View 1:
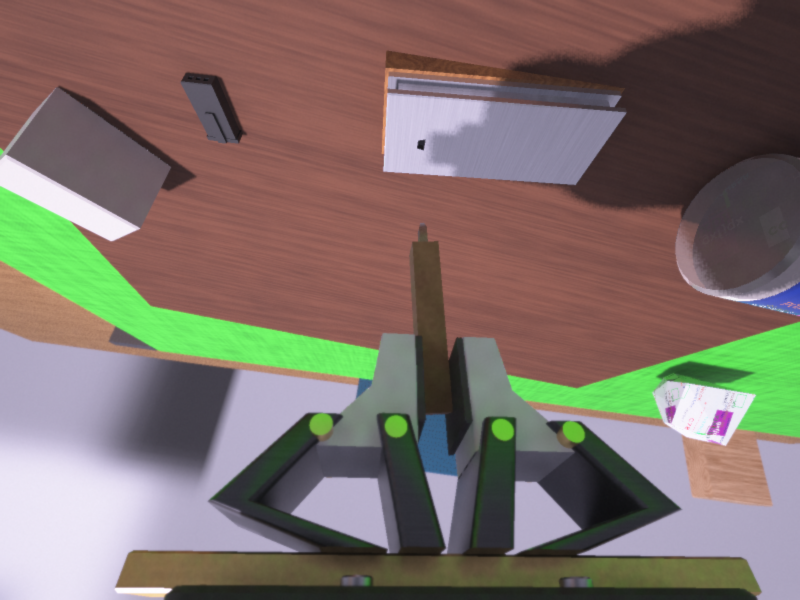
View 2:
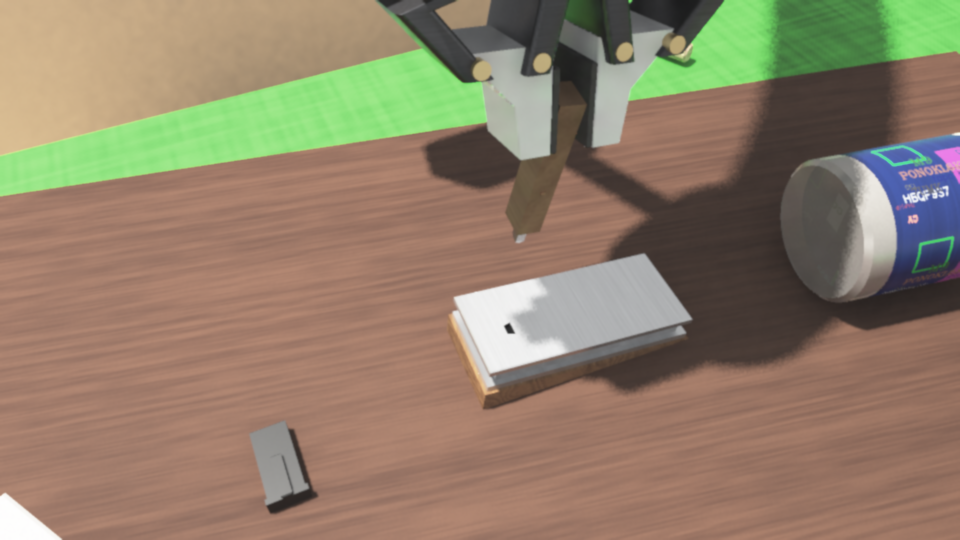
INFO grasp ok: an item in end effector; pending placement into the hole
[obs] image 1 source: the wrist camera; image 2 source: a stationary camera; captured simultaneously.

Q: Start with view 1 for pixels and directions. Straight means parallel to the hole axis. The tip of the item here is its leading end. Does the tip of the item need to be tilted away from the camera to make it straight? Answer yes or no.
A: yes
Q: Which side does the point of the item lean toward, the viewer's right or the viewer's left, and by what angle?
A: The viewer's left, 3°
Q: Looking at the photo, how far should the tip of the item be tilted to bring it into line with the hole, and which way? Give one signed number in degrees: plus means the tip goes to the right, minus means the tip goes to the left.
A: 3°
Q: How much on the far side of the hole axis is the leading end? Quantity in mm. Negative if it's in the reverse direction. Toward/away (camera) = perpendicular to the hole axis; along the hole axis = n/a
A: -4.6
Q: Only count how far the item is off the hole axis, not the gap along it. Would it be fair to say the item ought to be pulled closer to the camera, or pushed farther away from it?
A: pushed
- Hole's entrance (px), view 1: (421, 144)
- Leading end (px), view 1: (421, 224)
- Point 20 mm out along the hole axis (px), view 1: (421, 188)
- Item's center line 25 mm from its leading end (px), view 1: (426, 301)
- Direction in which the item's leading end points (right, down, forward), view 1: [-0.04, -0.94, 0.33]
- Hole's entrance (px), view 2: (509, 328)
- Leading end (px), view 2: (516, 240)
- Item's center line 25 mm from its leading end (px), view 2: (535, 182)
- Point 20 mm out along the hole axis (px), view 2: (516, 289)
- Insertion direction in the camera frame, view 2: [-0.09, 0.69, 0.72]
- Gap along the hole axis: 38.2 mm
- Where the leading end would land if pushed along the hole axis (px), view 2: (502, 319)
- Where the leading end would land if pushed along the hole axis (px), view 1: (421, 134)
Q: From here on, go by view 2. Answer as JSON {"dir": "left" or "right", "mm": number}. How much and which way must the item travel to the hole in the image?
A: {"dir": "right", "mm": 2.8}
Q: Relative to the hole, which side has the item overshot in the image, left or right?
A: Left
